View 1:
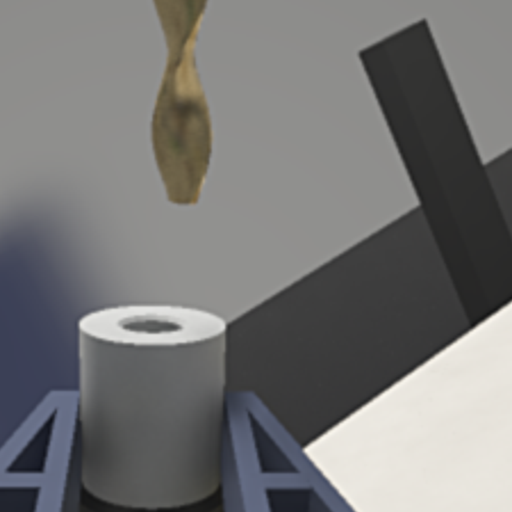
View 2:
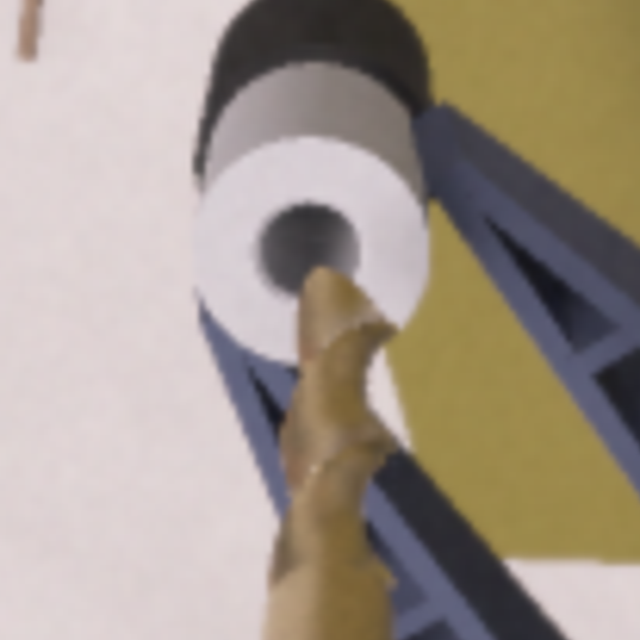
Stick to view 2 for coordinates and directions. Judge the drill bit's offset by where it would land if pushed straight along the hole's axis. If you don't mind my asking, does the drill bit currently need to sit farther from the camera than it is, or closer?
farther

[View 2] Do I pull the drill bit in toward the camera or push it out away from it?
Push it out away from the camera, 2.2 mm.

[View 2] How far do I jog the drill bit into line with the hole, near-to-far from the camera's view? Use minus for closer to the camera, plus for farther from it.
+2.2 mm

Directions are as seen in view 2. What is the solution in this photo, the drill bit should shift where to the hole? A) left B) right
A

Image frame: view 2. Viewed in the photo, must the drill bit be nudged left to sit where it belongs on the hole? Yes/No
Yes

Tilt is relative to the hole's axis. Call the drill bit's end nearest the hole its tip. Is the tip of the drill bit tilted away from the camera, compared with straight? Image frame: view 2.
No
